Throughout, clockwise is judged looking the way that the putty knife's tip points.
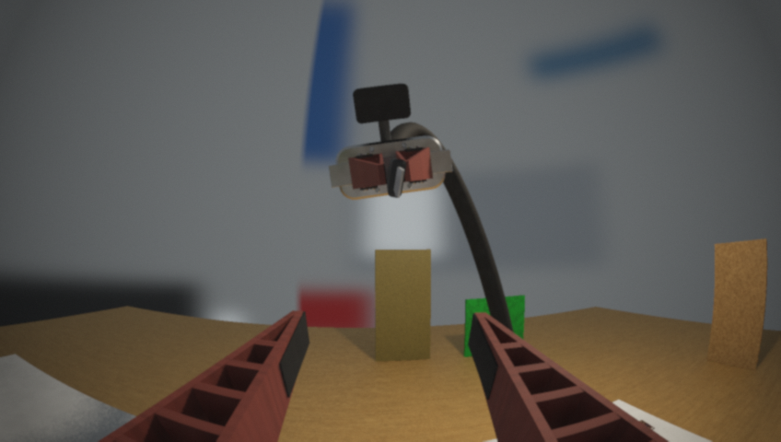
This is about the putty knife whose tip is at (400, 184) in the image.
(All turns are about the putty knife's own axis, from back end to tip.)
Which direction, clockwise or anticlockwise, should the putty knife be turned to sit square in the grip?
clockwise
